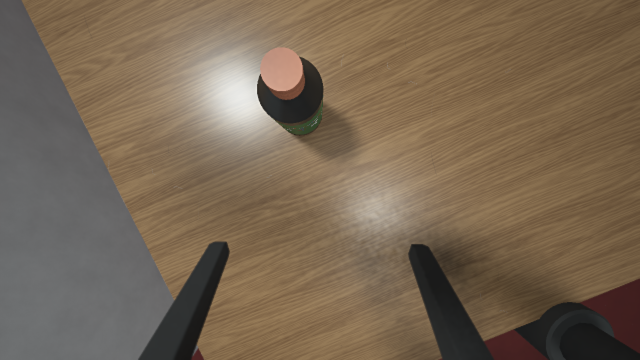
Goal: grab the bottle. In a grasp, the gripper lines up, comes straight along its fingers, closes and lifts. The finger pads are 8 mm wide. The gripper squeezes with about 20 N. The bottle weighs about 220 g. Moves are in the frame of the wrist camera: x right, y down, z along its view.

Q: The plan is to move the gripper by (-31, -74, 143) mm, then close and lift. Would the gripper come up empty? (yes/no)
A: yes

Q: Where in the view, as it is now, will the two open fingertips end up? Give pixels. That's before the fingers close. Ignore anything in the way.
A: (251, 129) and (323, 130)

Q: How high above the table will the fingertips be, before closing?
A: 84 mm
